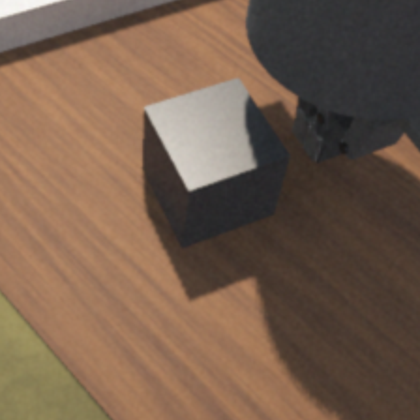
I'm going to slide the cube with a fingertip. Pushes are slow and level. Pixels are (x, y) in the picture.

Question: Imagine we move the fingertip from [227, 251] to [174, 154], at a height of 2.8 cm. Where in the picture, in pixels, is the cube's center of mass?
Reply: [210, 162]

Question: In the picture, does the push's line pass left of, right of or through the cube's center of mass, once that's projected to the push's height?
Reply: Left of it

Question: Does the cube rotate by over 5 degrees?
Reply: Yes.
